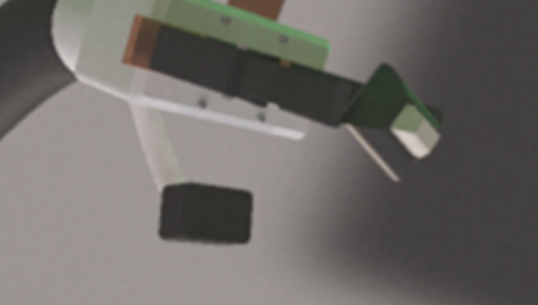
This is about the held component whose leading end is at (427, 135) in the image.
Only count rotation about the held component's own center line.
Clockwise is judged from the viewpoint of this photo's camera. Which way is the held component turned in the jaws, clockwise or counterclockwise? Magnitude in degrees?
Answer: 26° clockwise
